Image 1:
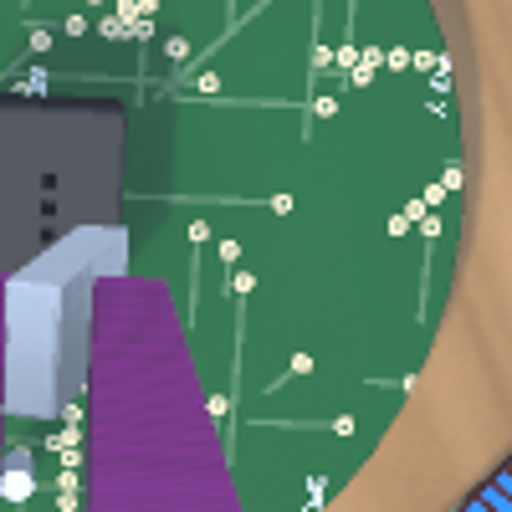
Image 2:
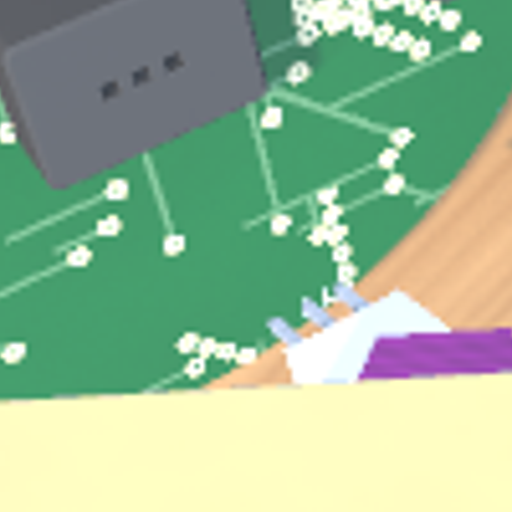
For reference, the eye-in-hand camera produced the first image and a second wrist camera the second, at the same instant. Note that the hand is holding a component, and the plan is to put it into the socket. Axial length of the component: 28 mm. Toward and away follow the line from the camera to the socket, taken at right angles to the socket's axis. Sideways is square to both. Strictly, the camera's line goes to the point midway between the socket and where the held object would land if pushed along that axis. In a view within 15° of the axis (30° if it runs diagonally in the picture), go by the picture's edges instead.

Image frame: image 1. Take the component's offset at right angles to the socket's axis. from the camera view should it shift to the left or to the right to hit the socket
to the left

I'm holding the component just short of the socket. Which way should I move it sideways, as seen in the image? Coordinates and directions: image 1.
Left.

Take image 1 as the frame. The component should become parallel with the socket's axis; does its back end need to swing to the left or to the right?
Right

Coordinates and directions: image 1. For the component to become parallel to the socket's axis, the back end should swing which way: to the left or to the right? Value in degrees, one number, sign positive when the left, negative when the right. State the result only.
-13

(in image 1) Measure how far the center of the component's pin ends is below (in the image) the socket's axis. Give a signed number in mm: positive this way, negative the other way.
0
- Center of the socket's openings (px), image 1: (48, 208)
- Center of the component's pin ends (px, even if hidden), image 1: (118, 268)
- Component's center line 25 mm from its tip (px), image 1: (39, 342)
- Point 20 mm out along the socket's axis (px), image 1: (44, 264)
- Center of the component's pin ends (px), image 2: (307, 306)
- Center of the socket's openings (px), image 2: (143, 77)
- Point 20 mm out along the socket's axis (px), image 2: (264, 227)
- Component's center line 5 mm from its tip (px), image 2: (340, 334)
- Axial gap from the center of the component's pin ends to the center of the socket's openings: 23 mm
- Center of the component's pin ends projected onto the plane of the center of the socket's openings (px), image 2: (170, 133)
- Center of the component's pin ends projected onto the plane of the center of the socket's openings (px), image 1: (112, 203)
